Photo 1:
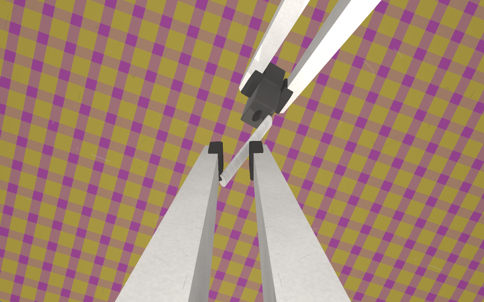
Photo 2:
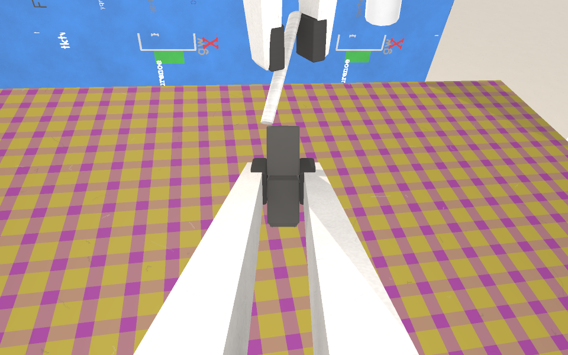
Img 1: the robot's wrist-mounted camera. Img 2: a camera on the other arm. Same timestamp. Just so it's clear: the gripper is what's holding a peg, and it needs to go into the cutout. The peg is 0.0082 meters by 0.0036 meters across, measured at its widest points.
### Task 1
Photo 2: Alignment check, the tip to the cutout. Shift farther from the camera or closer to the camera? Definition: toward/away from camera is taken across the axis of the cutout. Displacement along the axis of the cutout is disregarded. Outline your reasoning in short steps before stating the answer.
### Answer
Photo 2: tip at (266, 122), cutout at (283, 125)
Photo 1: tip at (269, 121), cutout at (257, 115)
Let g be the gap along the axis, d the offset away from photo 2's camera, and s the offset to the right in photo 2
s ≈ -6.2 mm
In photo 2 it looks 1.1 mm out along the axis: 1.0 g + 0.01 d = 1.1
In photo 1 it looks 0.8 mm out along the axis: 0.66 g + 0.73 d - 0.18 s = 0.8
Solving: g = 1.1 mm, d = -1.4 mm
Answer: farther

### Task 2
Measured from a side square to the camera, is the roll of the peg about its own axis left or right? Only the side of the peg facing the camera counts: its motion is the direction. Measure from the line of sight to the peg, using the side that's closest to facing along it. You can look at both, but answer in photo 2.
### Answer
right

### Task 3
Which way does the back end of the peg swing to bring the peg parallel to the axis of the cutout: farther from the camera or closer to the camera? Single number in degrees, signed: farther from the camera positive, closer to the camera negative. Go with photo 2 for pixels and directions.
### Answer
-10

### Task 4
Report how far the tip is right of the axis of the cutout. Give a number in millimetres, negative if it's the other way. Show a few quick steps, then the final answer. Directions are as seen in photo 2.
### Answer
Tip at (266, 122), cutout at (283, 125)
Gap along the axis ≈ 1.1 mm
Pushed straight in, it lands at (266, 125)
Its miss has a component of 16.7 px left
Scale that way ≈ 2.67 px/mm
Offset = 16.7 / 2.67 = 6.3 mm
Answer: -6.3

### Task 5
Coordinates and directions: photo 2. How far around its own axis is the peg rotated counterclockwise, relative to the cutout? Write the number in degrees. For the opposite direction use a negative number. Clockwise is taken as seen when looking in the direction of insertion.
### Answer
+27

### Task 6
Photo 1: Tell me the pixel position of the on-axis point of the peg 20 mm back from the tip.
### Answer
(248, 147)

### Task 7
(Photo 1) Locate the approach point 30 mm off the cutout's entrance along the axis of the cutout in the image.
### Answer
(243, 159)

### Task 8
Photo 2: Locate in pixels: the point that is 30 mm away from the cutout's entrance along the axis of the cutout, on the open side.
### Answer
(283, 43)

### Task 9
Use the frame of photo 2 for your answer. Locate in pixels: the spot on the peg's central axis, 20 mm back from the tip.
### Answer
(280, 71)

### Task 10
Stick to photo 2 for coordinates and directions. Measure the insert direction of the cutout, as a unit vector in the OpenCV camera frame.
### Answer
[0.00, 0.99, 0.14]

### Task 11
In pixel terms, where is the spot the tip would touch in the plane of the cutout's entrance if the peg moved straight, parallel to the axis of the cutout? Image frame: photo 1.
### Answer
(269, 119)

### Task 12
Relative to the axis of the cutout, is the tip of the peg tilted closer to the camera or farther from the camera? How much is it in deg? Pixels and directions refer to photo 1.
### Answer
6° closer
